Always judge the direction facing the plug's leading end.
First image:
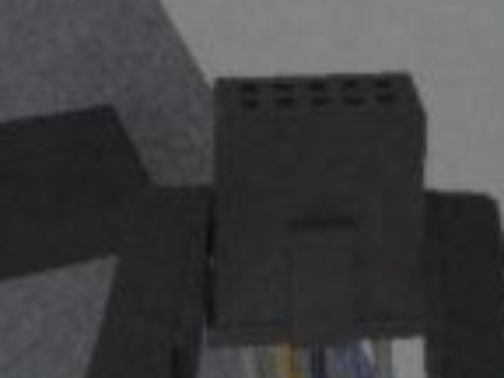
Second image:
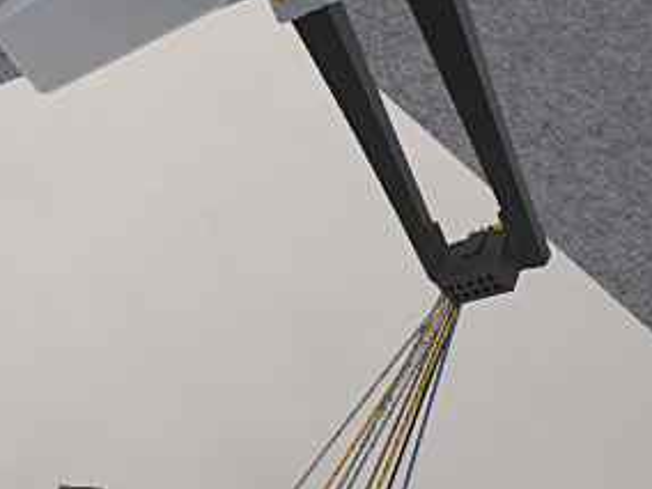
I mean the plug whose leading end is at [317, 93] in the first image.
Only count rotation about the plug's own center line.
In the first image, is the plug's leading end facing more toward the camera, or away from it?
toward
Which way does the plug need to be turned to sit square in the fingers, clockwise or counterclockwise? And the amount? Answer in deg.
clockwise, 8 deg
